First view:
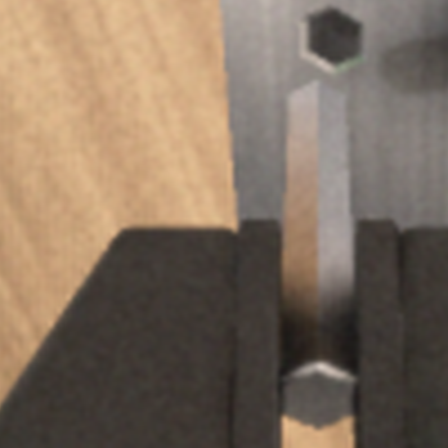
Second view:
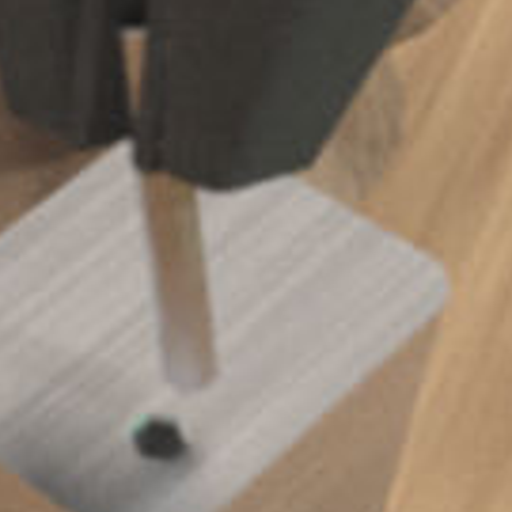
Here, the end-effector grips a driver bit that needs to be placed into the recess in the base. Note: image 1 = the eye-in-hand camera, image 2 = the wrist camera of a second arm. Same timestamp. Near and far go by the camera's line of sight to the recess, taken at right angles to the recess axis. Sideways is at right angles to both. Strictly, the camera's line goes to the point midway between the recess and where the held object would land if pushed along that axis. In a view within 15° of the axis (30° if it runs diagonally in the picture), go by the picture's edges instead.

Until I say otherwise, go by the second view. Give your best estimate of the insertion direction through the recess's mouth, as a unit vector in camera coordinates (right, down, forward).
[0.01, 0.58, 0.82]
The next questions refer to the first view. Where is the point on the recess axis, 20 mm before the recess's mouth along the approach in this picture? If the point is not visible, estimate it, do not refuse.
[259, 175]
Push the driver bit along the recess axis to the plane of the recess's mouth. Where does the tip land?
[330, 79]
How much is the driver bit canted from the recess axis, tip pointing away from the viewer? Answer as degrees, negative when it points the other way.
8
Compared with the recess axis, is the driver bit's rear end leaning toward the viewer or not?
yes
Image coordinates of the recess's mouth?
[332, 40]
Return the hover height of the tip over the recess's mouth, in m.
0.0045 m
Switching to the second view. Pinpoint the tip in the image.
[191, 379]
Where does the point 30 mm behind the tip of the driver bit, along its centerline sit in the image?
[149, 55]
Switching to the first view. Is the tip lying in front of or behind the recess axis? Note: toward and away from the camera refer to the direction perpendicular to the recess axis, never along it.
behind
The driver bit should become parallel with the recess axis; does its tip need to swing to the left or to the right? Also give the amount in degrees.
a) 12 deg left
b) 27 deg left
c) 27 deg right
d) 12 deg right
d
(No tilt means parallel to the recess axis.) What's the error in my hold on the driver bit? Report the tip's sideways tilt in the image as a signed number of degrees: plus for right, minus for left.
-12°
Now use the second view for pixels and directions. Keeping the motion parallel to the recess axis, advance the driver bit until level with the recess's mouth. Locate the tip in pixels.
[185, 416]
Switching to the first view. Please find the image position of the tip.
[316, 106]
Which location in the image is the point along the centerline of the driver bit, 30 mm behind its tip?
[318, 362]
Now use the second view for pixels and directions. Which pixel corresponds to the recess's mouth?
[159, 436]
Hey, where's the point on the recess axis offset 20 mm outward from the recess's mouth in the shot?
[183, 259]
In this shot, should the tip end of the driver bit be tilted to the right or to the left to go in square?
It should be tilted to the left.
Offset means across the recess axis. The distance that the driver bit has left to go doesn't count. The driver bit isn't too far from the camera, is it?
Yes, it is.
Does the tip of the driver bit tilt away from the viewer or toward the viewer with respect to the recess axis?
toward
